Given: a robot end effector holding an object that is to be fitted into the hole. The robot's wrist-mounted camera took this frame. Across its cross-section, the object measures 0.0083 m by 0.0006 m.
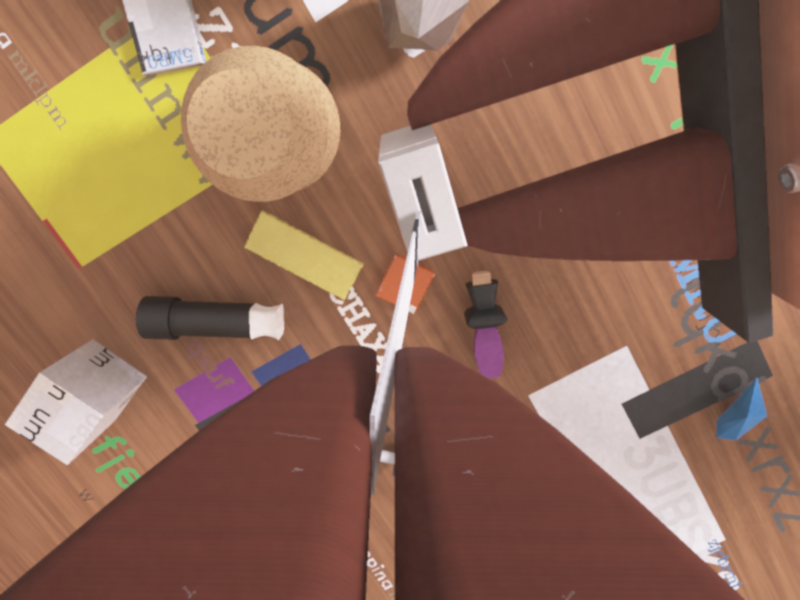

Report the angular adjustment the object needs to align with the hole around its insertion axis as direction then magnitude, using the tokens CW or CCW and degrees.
CCW 19

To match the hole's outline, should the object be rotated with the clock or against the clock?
against

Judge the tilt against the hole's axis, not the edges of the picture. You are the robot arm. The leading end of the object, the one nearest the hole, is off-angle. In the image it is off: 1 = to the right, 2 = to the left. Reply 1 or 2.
1

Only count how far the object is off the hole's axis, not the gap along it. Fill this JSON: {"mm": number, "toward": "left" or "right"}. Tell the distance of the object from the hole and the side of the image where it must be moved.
{"mm": 2, "toward": "right"}

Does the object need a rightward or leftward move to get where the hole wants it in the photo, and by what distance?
Rightward, 2 mm

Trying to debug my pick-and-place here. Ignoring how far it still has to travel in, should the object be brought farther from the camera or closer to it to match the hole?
Closer

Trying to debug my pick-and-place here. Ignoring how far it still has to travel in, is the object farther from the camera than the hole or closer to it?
Farther
